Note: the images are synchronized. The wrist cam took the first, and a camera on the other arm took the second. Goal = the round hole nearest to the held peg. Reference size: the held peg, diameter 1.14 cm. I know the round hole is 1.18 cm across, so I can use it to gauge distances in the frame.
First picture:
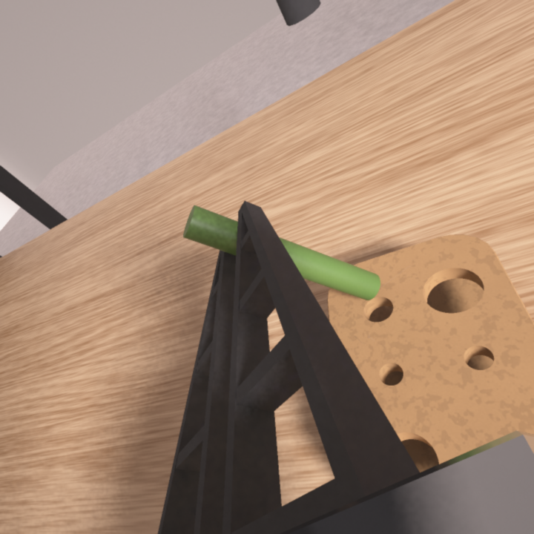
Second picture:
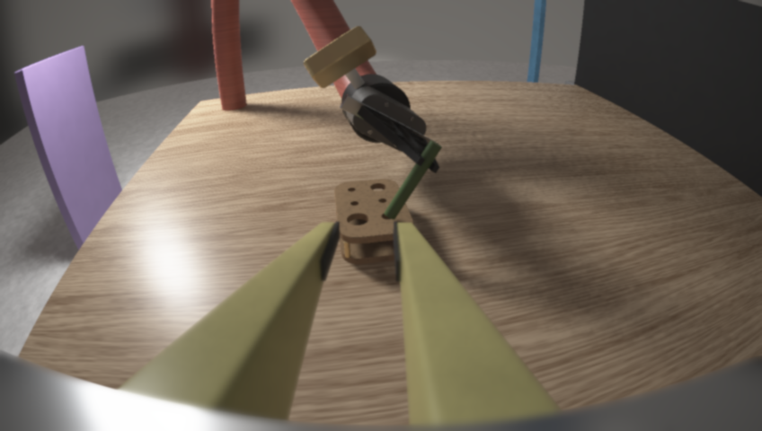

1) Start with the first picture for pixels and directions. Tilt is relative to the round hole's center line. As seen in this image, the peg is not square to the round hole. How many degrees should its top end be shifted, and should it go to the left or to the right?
32 degrees, to the right
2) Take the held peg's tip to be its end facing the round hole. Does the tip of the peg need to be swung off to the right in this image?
No.
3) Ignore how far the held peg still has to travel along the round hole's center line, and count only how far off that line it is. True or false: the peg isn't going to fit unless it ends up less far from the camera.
True
